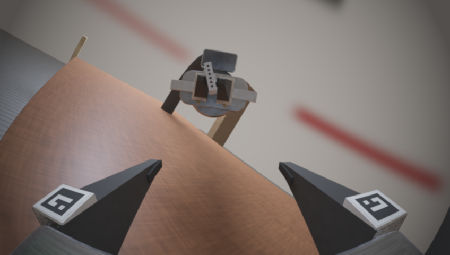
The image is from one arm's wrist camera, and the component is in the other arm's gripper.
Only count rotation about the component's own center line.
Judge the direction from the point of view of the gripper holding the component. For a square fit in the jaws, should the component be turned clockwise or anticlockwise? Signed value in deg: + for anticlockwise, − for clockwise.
21

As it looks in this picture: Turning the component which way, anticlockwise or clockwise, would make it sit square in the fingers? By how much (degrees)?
Clockwise, 21°

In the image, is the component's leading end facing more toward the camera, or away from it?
Toward

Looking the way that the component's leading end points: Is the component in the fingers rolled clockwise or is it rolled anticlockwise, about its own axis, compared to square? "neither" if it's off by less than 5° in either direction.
Clockwise

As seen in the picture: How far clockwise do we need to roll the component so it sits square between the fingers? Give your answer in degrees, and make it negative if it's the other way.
21
